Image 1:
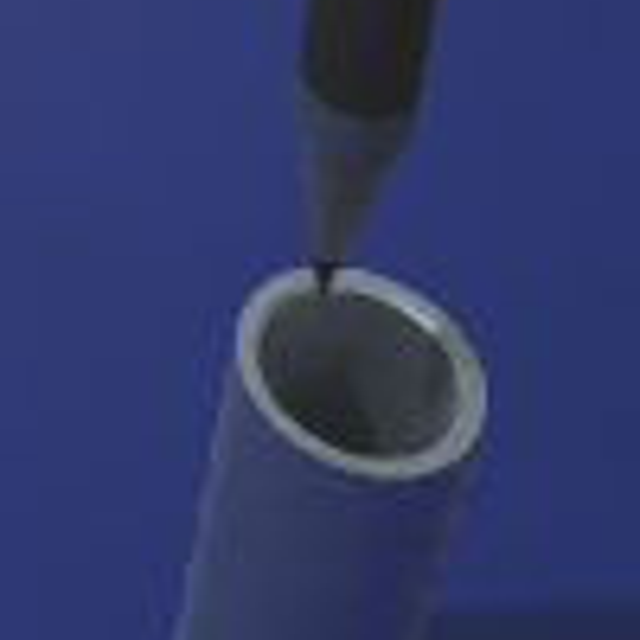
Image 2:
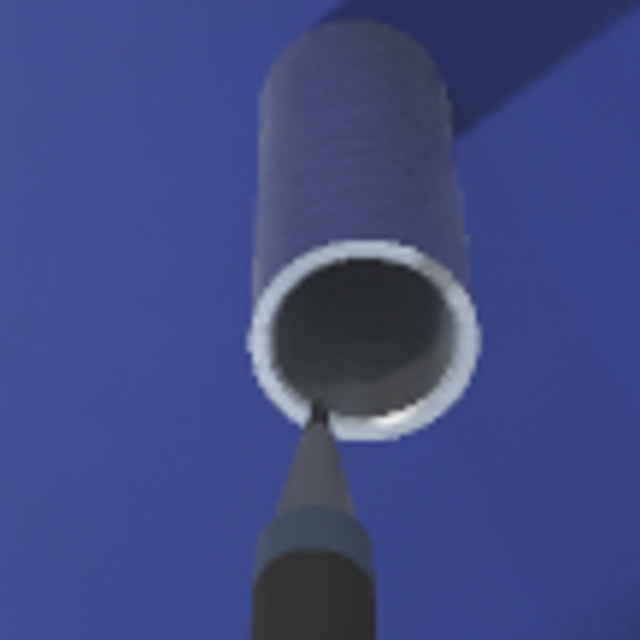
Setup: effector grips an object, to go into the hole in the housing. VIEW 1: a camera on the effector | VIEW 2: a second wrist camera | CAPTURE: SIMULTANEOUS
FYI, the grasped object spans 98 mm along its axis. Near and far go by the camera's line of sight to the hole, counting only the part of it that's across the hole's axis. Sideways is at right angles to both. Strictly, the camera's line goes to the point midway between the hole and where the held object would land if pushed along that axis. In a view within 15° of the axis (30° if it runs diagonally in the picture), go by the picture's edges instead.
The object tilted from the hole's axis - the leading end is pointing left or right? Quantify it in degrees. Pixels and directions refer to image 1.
2° right
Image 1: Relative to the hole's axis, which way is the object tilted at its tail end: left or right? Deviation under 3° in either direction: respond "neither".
neither
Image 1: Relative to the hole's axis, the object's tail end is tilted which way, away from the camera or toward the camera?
Toward
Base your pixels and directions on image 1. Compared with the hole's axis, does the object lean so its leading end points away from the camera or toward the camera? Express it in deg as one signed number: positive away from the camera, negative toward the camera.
+3
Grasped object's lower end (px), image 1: [322, 289]
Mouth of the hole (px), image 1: [359, 367]
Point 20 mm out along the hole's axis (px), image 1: [404, 181]
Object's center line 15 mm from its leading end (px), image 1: [345, 151]
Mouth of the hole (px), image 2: [364, 342]
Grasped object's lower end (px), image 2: [319, 402]
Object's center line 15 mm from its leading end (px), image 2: [315, 522]
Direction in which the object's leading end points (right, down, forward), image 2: [0.03, -0.50, 0.87]
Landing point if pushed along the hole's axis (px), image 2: [318, 355]
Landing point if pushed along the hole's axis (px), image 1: [307, 354]
